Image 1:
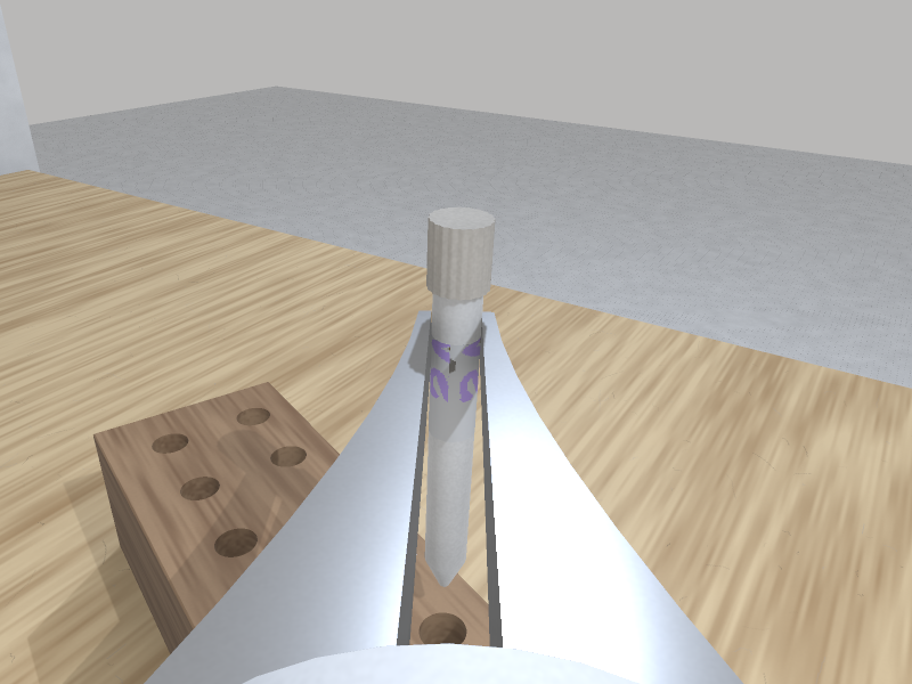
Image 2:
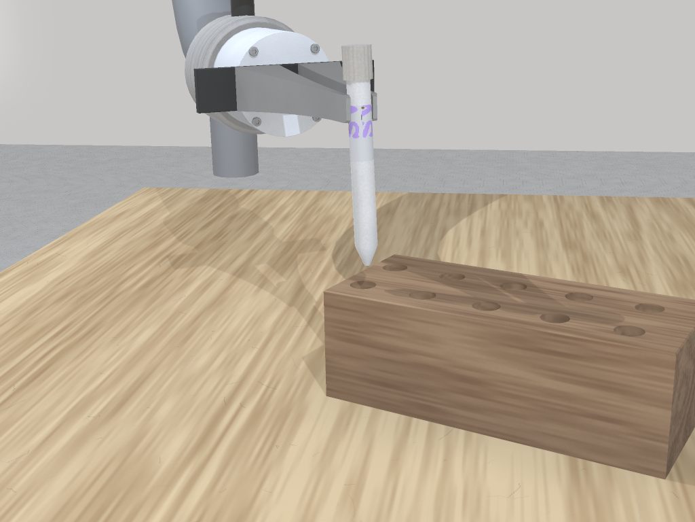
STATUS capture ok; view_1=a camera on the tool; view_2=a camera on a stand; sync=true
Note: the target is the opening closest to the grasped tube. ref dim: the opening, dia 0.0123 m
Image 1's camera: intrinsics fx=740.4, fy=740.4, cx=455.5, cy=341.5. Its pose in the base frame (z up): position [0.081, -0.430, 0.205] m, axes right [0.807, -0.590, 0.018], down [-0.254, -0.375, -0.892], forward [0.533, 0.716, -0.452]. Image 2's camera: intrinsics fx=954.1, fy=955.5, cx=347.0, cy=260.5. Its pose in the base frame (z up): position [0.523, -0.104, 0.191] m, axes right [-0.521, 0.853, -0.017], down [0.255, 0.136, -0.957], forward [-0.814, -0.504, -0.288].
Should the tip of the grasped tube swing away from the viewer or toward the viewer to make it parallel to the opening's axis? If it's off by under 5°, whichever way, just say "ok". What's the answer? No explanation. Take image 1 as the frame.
ok
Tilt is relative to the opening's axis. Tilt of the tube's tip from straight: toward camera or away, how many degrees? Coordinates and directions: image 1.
Away, 2°
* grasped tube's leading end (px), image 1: (444,582)
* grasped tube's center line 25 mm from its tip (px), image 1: (447,508)
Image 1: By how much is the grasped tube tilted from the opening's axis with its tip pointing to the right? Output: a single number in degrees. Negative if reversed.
-1
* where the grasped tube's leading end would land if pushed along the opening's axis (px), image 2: (367,288)
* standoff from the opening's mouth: 11 mm
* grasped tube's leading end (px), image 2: (367,265)
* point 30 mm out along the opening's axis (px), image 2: (362,222)
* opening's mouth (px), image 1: (442,631)
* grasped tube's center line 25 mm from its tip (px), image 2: (364,211)
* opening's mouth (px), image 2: (363,284)
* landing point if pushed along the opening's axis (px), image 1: (443,614)
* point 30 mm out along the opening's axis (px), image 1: (444,541)
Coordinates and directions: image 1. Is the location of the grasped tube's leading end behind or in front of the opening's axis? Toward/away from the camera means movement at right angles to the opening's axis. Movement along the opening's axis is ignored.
behind
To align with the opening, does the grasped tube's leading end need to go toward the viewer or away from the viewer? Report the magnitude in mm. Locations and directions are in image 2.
5 mm away
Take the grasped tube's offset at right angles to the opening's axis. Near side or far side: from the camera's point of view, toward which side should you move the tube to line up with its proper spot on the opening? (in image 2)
Far side
